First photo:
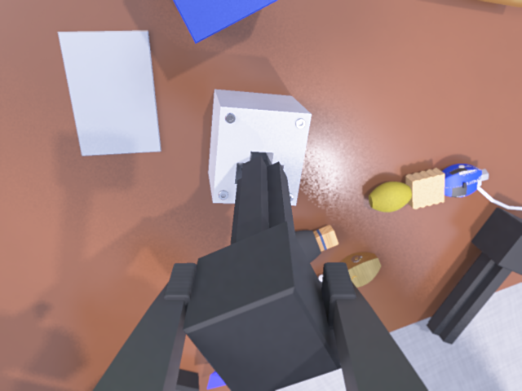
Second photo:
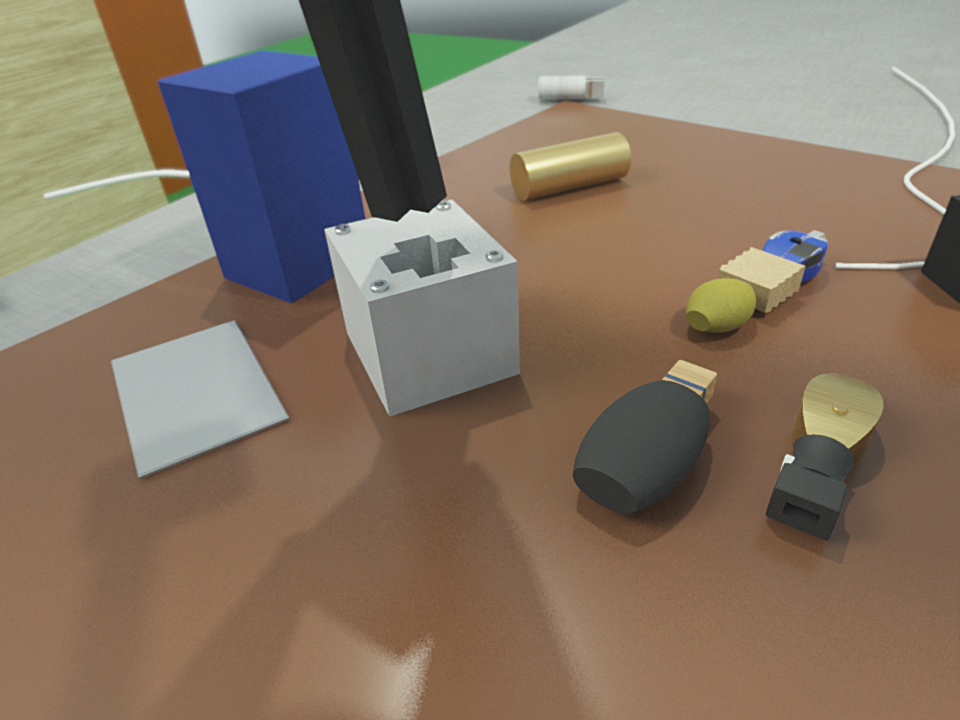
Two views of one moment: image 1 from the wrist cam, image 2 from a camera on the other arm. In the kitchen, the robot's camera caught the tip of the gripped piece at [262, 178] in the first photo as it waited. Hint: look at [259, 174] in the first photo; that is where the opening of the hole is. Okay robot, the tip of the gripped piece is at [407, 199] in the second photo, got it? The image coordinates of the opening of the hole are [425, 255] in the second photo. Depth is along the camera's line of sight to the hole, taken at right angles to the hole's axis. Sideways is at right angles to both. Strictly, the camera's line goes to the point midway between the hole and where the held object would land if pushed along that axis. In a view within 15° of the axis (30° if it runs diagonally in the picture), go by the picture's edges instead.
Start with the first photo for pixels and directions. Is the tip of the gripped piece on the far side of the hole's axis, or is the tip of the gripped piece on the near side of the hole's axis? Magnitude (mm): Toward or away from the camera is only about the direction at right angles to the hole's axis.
near side, 5.4 mm
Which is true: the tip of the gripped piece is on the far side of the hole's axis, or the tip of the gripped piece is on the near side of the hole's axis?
near side
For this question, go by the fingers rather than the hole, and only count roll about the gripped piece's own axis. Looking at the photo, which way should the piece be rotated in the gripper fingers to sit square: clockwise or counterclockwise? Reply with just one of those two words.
clockwise
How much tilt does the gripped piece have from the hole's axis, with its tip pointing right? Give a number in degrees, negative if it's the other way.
+9.5
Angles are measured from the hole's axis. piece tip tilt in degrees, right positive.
9.5
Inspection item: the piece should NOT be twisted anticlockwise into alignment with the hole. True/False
True
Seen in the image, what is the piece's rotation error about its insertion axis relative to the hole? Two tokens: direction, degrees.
anticlockwise 33.5
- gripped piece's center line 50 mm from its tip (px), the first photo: [262, 229]
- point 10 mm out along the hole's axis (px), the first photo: [262, 181]
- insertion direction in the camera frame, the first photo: [-0.17, -0.42, 0.89]
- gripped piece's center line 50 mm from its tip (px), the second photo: [359, 34]
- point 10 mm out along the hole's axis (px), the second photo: [421, 227]
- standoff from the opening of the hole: 18.3 mm
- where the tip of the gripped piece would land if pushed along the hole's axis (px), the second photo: [414, 250]
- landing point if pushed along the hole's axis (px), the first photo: [256, 166]
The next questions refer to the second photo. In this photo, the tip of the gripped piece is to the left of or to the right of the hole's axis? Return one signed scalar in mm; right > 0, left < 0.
-3.4
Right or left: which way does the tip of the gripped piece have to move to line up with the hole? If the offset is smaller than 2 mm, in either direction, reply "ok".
right
